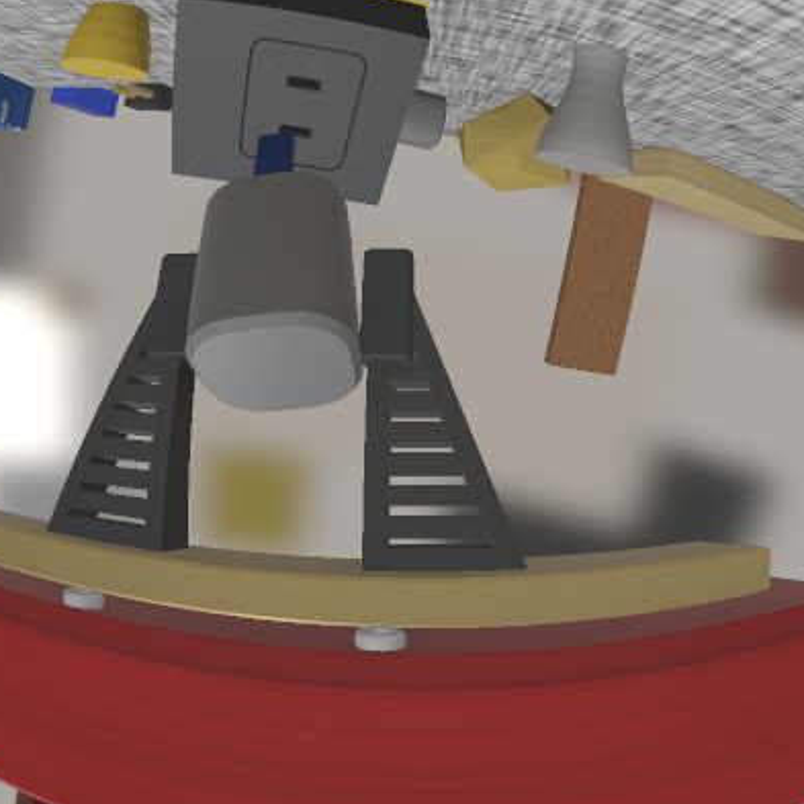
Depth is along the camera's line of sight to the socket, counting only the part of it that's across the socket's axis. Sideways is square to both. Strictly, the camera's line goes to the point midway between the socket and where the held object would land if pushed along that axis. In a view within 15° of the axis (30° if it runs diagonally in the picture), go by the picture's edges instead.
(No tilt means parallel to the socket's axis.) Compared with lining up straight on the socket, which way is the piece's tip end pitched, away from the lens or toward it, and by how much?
Toward the lens, 2°

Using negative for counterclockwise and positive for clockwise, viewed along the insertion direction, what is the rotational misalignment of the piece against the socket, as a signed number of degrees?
-17°

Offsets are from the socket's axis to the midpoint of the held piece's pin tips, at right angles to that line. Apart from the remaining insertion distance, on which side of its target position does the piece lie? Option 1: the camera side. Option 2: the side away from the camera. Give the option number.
1

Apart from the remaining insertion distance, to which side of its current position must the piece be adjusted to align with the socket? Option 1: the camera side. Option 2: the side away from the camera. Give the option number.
2

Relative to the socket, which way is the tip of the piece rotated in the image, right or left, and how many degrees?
Left, 6 degrees

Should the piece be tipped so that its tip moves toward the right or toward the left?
Its tip should move toward the right.
